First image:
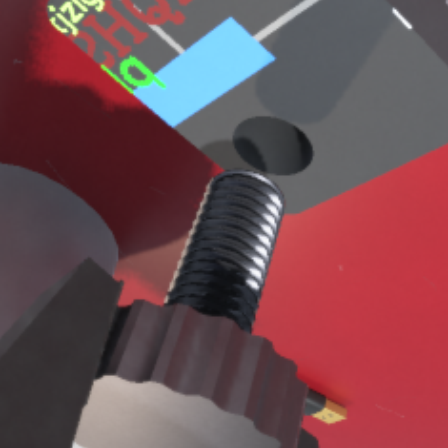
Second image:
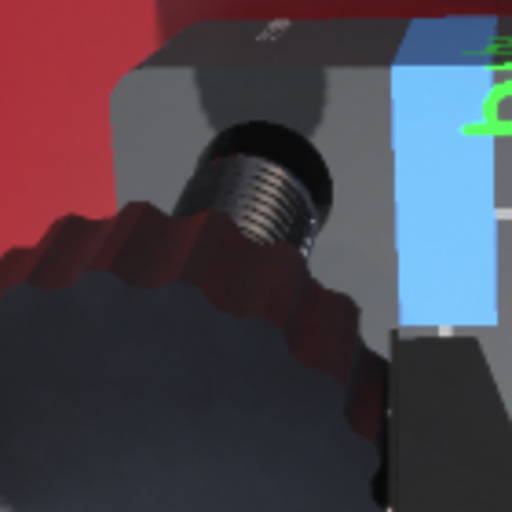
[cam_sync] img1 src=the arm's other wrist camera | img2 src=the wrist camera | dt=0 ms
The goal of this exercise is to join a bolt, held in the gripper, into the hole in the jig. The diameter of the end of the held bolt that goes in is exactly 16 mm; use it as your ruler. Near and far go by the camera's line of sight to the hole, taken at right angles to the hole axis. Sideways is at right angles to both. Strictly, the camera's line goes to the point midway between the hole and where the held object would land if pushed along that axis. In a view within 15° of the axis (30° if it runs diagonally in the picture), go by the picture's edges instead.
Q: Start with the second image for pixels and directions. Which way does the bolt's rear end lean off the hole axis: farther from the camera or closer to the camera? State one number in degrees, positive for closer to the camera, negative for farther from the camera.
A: -4
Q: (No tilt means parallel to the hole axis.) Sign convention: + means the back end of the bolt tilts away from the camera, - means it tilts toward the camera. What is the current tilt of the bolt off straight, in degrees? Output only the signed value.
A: +4
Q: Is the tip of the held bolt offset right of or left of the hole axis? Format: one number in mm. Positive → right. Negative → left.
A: 0
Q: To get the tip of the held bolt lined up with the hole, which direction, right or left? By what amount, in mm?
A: 0 mm
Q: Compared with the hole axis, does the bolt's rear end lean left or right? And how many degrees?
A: right, 4°
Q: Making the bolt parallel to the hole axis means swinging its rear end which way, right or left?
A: left
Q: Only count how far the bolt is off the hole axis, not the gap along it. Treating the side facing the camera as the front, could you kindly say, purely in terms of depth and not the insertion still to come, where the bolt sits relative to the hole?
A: In front of it
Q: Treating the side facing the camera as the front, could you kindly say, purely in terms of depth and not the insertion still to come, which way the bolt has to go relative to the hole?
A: Toward the back
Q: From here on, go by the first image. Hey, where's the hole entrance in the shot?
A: (272,146)
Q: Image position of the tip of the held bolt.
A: (247,196)
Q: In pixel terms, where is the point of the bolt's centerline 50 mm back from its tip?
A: (175,419)
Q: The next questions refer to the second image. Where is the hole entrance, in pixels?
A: (262,189)
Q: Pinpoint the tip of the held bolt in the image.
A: (248,217)
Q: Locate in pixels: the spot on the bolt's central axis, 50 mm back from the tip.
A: (149,461)
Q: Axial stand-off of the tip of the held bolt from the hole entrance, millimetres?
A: 14 mm
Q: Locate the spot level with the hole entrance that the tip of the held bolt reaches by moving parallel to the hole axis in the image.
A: (270,181)
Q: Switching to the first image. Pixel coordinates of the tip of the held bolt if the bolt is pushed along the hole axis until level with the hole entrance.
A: (265,145)
